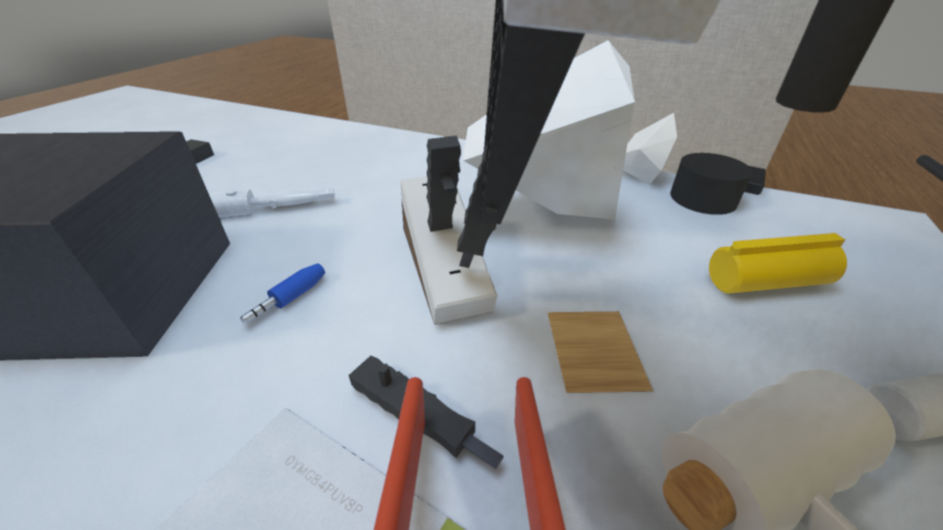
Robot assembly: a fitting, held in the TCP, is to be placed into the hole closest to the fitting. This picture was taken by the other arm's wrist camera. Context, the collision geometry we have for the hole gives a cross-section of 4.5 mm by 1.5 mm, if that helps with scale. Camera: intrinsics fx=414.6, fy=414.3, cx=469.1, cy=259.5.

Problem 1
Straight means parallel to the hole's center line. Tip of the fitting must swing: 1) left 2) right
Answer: 2
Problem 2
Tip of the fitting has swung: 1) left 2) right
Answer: 1
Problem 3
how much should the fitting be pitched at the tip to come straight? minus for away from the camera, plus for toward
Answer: -3°
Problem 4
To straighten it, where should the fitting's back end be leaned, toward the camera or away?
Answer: It should be leaned toward the camera.
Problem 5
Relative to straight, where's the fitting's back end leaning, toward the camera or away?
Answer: It's leaning away from the camera.
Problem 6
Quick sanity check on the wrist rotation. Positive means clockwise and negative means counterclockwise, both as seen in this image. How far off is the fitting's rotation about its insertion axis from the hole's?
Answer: 21°
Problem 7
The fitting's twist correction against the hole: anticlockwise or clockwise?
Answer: The twist correction is anticlockwise.
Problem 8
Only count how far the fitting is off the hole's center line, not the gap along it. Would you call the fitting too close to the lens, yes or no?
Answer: No
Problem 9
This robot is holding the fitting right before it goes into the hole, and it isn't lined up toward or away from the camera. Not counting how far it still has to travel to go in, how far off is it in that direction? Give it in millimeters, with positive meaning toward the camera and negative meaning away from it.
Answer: -2 mm
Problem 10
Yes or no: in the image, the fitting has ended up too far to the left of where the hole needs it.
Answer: No
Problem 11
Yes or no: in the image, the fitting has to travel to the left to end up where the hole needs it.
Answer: Yes
